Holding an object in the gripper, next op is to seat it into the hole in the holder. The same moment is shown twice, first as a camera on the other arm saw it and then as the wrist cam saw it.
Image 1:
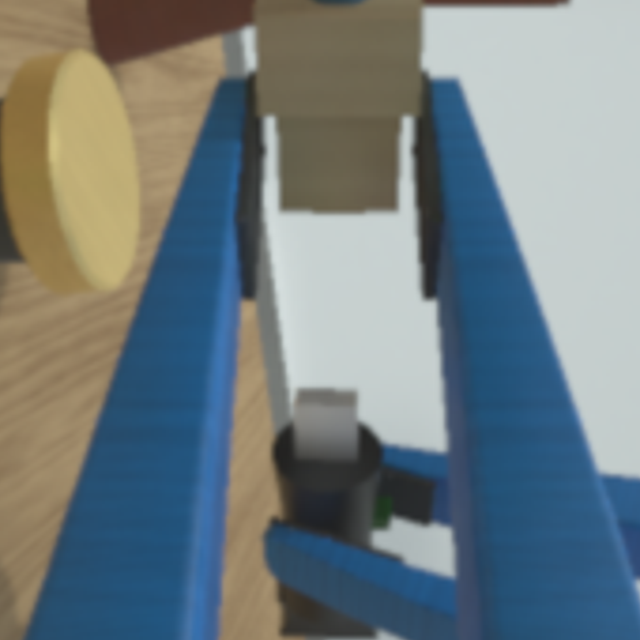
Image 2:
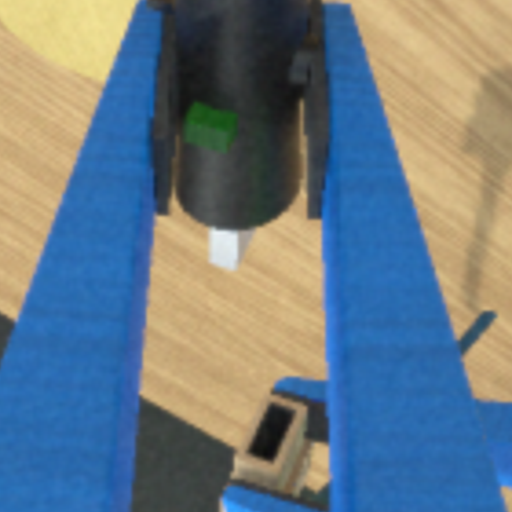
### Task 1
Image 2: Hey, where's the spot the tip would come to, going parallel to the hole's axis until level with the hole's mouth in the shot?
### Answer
(232, 407)

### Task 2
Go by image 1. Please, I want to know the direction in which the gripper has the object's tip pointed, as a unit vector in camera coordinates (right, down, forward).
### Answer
[0.00, -0.83, -0.56]

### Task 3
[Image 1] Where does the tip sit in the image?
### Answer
(326, 397)

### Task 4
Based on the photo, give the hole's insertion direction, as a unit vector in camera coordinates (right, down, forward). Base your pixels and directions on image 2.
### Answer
[-0.03, 0.76, 0.65]

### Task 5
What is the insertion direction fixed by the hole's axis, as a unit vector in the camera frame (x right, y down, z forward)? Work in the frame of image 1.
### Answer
[0.00, -0.83, -0.56]

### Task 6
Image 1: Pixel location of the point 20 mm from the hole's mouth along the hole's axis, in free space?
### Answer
(338, 326)

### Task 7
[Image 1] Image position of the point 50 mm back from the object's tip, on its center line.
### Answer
(328, 586)

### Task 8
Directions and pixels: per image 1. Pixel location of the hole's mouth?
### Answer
(338, 192)

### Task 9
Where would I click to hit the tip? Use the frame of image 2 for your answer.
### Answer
(236, 241)

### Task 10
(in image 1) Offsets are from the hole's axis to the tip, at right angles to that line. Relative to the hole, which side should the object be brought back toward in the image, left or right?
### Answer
Right

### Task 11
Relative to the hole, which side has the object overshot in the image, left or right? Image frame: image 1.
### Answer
Left

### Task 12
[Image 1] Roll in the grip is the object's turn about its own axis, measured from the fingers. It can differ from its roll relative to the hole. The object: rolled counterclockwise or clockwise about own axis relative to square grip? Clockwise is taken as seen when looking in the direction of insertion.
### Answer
Clockwise

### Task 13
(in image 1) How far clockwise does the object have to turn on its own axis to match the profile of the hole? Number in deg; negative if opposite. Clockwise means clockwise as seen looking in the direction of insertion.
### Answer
+2.1

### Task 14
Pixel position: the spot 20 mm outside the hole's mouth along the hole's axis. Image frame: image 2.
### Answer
(277, 362)

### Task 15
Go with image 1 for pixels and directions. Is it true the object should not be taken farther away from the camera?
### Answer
Yes

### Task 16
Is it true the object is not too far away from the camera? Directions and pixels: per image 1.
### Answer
No

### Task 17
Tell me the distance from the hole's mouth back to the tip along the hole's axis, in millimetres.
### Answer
40.9 mm

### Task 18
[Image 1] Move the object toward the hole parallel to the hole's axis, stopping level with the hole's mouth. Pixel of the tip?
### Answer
(323, 153)

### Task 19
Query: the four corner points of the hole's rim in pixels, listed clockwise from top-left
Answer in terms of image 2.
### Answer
(271, 403), (294, 411), (272, 461), (248, 452)

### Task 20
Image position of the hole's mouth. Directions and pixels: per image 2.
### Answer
(271, 432)

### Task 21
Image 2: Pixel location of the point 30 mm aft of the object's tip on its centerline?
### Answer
(241, 56)

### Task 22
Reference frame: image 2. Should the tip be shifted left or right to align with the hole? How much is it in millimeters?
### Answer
Right, 6.1 mm

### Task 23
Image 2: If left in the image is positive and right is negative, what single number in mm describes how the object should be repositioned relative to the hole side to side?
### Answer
-6.1 mm
